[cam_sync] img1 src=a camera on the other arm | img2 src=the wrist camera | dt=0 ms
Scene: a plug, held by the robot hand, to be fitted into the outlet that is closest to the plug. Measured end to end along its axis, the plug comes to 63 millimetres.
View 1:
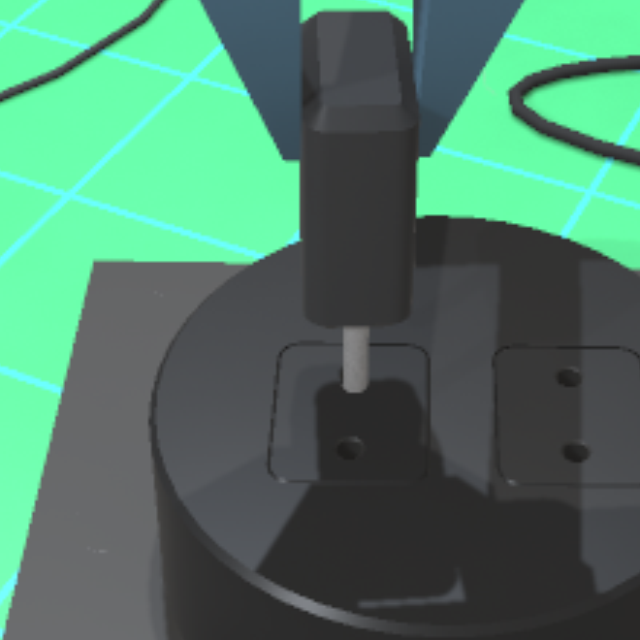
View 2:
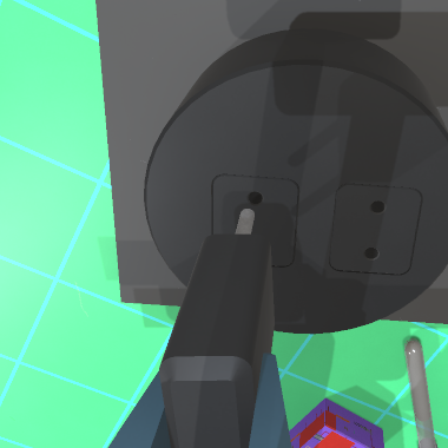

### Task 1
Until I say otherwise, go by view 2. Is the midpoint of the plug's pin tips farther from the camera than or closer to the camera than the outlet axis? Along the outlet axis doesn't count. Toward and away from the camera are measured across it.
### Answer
closer
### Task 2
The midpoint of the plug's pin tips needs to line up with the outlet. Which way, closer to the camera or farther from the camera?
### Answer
farther
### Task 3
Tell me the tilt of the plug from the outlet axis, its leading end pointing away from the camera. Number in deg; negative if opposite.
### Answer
+1
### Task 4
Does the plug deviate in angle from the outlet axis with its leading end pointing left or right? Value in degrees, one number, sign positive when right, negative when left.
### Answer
-1
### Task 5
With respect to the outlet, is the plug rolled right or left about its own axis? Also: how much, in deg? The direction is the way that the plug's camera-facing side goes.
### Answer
left, 5°
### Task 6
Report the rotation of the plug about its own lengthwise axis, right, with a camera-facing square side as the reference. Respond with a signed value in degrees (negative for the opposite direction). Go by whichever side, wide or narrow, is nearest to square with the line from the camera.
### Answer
-13
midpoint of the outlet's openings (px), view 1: (351, 410)
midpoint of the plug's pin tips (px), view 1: (352, 350)
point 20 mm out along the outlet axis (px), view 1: (351, 328)
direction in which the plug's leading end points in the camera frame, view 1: [-0.05, 0.84, 0.55]
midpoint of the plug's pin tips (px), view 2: (249, 239)
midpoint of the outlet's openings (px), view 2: (254, 222)
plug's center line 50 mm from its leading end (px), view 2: (220, 377)
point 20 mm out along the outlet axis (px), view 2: (245, 262)
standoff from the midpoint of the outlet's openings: 12 mm
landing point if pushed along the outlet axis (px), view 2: (255, 216)
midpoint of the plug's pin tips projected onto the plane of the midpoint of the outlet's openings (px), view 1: (352, 400)
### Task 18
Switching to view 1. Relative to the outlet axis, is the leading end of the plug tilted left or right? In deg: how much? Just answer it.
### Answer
left, 1°
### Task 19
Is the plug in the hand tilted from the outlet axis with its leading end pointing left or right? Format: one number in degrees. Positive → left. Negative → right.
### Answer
+1
